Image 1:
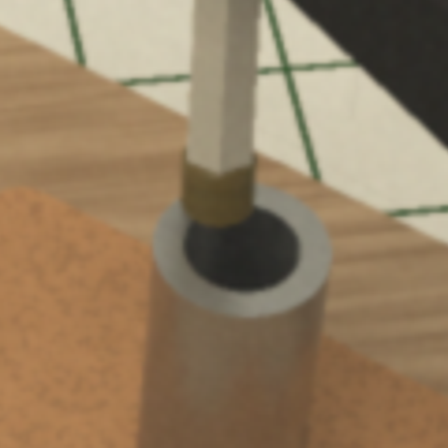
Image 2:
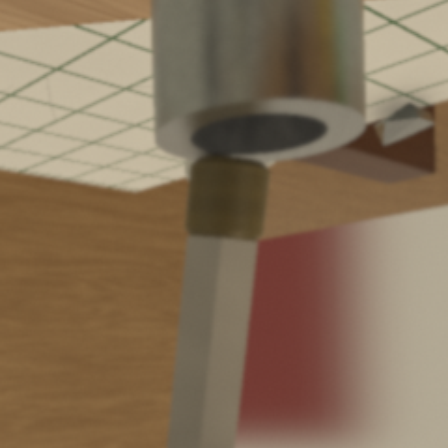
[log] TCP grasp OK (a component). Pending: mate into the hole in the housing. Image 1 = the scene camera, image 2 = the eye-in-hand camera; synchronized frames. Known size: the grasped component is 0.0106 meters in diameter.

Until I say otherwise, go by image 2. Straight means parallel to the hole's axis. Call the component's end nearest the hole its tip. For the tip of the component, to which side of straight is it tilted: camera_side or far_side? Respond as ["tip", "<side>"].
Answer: ["tip", "camera_side"]
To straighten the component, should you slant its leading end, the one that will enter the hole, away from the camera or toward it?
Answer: away
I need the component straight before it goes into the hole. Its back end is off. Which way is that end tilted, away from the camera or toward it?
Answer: Away from the camera.
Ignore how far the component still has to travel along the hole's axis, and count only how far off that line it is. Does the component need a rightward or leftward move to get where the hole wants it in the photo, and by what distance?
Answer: Rightward, 3.5 mm
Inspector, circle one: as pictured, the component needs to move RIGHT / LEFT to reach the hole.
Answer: Right
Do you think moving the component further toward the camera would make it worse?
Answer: No
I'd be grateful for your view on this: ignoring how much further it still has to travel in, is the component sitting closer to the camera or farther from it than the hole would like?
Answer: farther
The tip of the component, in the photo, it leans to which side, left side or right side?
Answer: right
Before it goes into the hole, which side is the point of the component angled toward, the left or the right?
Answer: It's angled toward the right.
